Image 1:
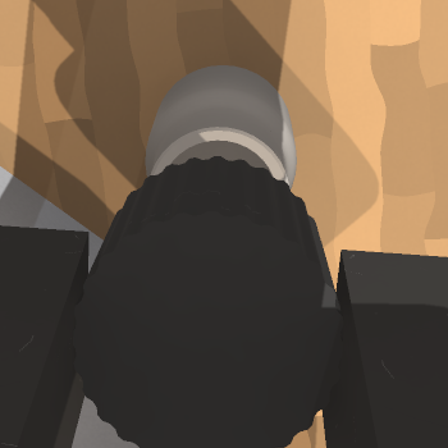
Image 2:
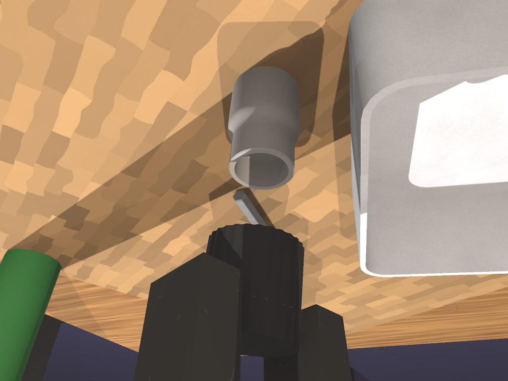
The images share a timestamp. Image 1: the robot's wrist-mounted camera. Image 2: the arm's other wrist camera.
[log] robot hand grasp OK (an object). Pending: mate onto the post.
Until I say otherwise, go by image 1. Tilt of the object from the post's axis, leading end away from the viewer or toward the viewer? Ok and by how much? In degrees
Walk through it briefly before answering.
Leading end at (213, 263)
20 mm back along its center line: (209, 314)
If it were straight, that would be at (209, 328)
The difference has a component of 13.0 px toward the viewer
At about 7.87 px/mm, that's 13.0 / 7.87 = 1.7 mm
Its rear end leans asin(1.7 / 20) = 5° that way, so its leading end points away from the viewer
So: 5° away
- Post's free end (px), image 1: (218, 196)
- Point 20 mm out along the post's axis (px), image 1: (215, 240)
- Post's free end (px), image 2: (261, 170)
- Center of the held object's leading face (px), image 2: (256, 246)
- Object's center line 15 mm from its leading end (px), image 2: (250, 294)
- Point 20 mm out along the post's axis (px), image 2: (258, 219)
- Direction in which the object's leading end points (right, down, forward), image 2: [0.11, -0.84, 0.54]
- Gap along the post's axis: 29.5 mm
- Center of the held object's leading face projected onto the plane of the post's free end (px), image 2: (260, 171)
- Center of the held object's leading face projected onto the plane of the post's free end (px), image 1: (218, 194)

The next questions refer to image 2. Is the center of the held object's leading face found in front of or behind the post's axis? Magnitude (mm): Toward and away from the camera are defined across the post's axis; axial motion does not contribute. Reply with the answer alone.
0.3 mm behind

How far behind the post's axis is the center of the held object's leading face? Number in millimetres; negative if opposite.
0.3
